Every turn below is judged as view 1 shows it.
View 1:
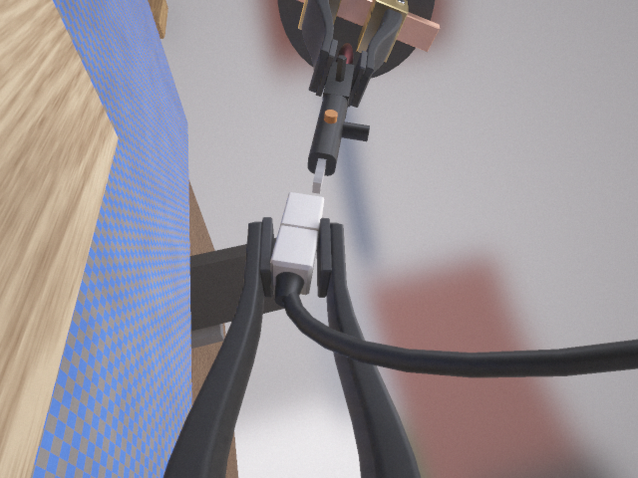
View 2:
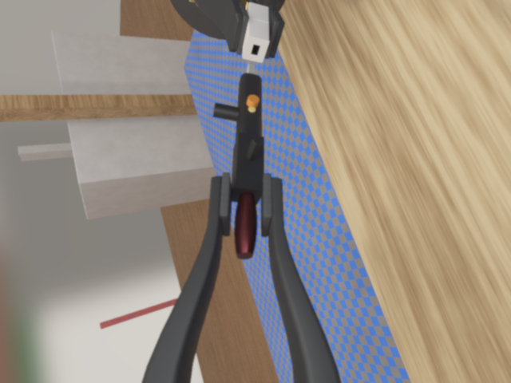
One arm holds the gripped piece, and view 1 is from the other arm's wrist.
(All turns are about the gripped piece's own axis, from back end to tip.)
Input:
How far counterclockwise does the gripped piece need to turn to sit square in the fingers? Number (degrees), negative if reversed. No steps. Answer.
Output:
-12

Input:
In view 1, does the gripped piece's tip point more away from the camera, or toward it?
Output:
toward

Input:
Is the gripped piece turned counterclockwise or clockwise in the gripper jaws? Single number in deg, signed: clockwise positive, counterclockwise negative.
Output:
-12
